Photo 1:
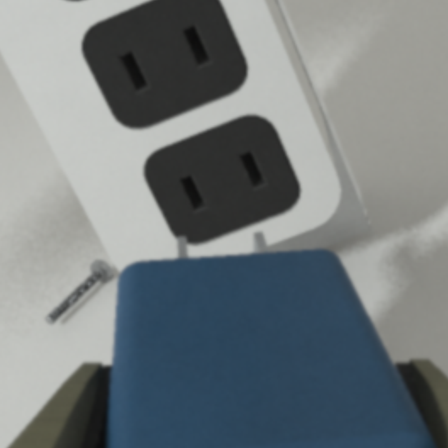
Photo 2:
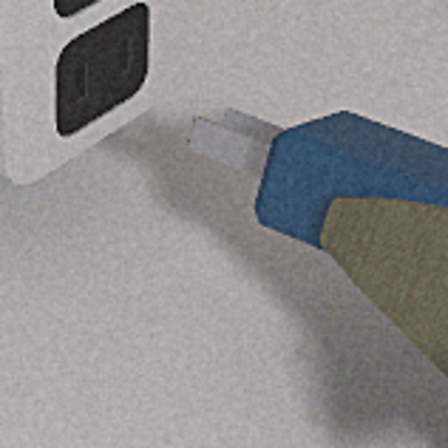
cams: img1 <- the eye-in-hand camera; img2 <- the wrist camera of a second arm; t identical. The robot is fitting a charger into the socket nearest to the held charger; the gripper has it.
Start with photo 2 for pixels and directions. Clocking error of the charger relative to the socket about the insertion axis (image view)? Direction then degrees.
CW 22 deg

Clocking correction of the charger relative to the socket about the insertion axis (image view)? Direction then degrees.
CCW 22 deg

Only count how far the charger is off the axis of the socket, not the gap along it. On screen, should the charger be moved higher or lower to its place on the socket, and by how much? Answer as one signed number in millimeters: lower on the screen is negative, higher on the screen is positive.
+1.0 mm

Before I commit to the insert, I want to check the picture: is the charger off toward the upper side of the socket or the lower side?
It's off toward the lower side in the picture.

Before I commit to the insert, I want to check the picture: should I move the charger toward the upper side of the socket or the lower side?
Move it toward the upper side in the picture.

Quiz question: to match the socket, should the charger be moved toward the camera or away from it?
Toward it

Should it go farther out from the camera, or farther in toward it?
Farther in toward the camera, 0.8 mm.

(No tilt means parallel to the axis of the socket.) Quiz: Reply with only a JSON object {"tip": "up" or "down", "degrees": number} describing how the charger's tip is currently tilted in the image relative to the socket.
{"tip": "down", "degrees": 5}

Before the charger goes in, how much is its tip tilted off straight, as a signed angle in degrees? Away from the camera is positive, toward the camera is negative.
-6°

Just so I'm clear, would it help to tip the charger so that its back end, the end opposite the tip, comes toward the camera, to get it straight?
Yes

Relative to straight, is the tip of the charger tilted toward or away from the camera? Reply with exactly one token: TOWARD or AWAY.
TOWARD
